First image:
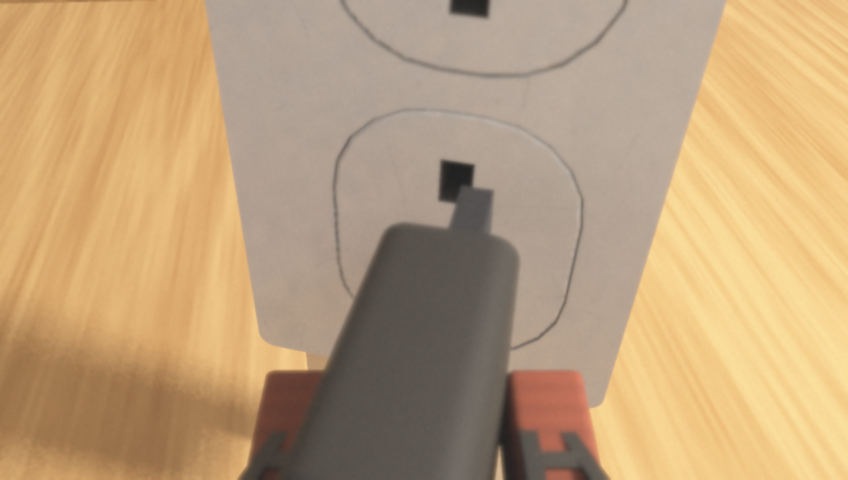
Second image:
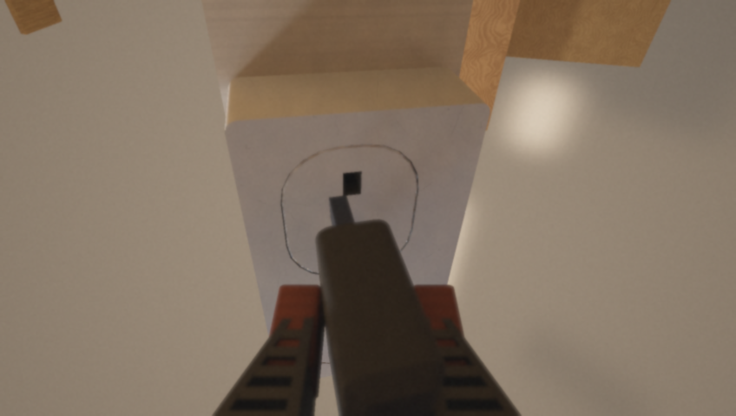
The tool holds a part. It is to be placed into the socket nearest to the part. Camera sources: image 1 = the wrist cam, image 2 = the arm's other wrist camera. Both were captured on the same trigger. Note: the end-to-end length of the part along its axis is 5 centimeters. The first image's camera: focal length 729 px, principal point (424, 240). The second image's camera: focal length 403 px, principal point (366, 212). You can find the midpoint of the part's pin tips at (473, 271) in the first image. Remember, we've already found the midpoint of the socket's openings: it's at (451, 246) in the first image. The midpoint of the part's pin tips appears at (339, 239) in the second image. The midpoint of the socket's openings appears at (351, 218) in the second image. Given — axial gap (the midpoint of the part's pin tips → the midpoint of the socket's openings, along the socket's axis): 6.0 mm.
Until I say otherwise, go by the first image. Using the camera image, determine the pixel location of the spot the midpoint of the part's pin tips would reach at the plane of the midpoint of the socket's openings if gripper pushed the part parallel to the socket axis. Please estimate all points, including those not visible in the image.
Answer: (480, 243)

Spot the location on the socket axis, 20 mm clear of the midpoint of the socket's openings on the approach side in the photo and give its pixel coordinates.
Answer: (419, 348)

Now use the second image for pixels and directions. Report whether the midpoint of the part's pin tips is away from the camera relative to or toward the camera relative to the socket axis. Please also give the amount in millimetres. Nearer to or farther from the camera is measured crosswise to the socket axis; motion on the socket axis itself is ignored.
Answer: 0.5 mm away

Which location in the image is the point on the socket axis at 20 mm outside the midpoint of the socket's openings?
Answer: (369, 275)

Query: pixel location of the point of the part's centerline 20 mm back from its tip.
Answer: (356, 304)

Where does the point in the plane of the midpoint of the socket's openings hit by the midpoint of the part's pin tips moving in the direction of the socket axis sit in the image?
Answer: (335, 224)

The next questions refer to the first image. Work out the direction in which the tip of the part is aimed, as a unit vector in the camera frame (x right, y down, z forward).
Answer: [0.22, -0.62, 0.75]

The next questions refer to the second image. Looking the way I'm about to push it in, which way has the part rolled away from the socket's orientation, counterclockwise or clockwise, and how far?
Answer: Counterclockwise, 2°.

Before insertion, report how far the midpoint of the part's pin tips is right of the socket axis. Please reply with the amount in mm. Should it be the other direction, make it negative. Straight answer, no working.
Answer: -4.3

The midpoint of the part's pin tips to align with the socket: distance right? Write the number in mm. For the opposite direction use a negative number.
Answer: 4.3
